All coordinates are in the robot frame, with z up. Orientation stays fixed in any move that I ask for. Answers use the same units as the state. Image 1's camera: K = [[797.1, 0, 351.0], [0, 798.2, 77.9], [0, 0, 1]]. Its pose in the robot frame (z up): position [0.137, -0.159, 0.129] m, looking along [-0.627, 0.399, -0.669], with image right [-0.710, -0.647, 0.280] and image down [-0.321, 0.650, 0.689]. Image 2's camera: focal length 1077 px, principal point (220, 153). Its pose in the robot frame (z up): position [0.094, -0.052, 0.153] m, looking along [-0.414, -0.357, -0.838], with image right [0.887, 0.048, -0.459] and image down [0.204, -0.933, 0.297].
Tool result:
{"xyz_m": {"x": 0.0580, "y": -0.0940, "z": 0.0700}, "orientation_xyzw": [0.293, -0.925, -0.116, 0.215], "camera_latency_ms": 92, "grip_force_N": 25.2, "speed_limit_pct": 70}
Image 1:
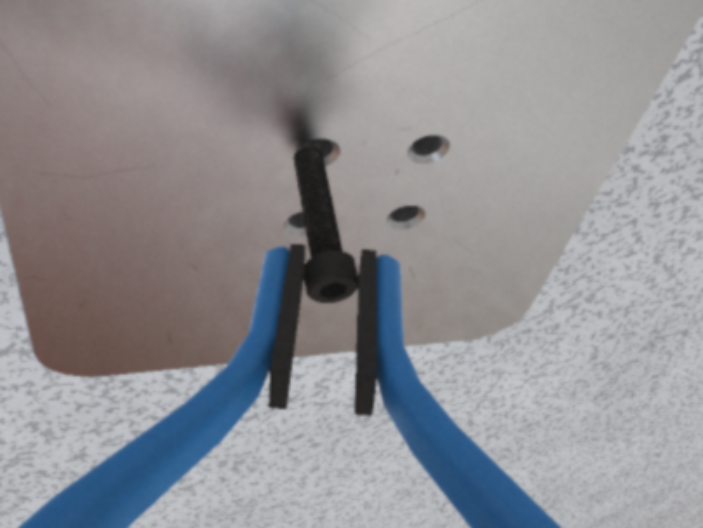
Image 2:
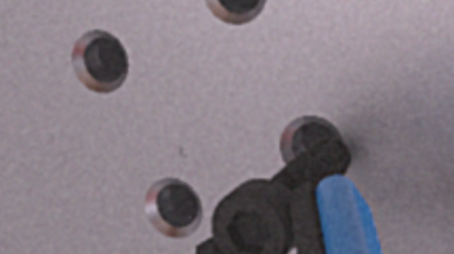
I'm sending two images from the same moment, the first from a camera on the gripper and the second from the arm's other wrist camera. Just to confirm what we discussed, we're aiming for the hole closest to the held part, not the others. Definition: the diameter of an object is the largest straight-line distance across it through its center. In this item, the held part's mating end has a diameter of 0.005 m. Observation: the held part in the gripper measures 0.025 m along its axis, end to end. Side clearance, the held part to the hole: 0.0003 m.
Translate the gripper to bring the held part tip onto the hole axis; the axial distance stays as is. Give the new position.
{"x": 0.0554, "y": -0.0939, "z": 0.0702}
